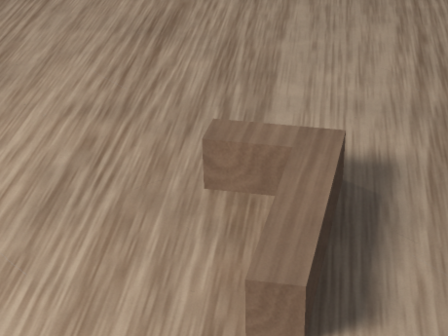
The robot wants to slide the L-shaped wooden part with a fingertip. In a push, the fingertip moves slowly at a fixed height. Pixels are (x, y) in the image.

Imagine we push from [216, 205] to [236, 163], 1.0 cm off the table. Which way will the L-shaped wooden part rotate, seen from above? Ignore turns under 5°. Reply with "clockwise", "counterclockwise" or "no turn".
clockwise
